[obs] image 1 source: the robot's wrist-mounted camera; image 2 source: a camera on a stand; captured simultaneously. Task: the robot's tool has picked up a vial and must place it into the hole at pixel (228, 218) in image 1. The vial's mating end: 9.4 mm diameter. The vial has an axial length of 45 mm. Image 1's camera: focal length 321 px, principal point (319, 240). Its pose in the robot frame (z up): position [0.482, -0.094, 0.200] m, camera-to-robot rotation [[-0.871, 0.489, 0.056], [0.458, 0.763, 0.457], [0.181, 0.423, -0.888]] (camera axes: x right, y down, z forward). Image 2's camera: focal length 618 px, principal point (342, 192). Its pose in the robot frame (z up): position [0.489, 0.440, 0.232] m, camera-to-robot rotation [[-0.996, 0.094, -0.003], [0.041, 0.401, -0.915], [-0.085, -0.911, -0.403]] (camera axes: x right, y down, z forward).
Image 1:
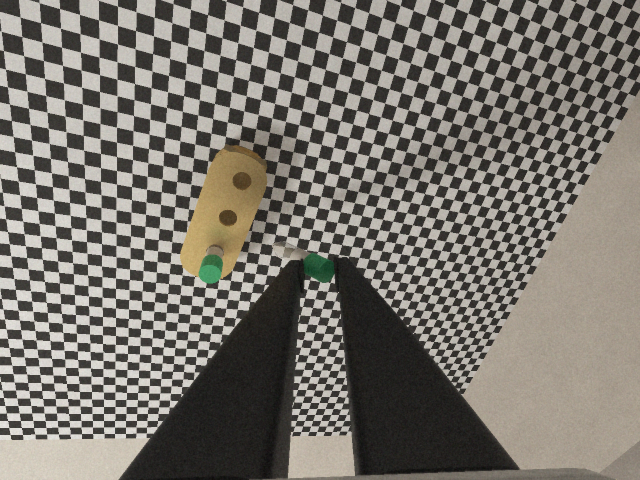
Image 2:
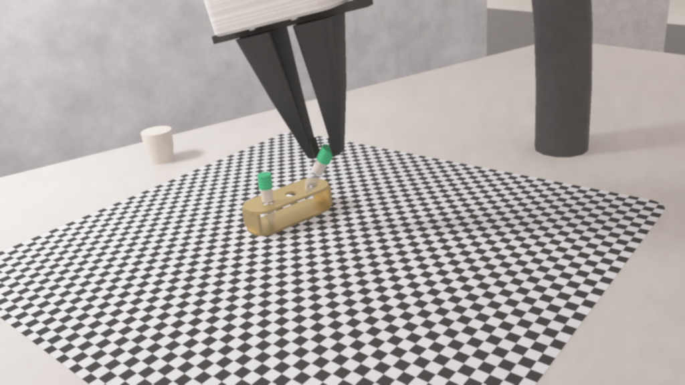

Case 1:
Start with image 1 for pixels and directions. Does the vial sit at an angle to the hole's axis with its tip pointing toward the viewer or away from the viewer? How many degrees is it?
away, 7°
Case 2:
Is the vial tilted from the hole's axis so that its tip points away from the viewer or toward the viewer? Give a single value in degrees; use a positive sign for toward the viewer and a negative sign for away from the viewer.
-7
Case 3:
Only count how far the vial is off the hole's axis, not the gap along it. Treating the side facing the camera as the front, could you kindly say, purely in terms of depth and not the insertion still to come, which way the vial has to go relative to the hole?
Toward the front
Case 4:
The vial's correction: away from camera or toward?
Toward the camera.
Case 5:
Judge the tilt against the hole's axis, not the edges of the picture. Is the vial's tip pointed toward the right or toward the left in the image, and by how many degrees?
Toward the left, 30°
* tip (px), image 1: (273, 245)
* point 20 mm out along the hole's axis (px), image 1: (225, 232)
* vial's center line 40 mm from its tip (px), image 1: (319, 268)
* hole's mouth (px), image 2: (290, 193)
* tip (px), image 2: (306, 192)
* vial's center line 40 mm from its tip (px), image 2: (326, 153)
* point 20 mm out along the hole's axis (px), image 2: (288, 172)
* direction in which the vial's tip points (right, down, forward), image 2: [-0.41, 0.75, 0.52]
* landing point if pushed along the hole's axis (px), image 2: (307, 203)
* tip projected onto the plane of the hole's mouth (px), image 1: (272, 237)
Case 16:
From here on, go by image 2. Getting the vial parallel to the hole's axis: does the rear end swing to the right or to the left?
left
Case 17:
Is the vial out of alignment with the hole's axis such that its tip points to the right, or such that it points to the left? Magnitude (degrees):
left, 28°
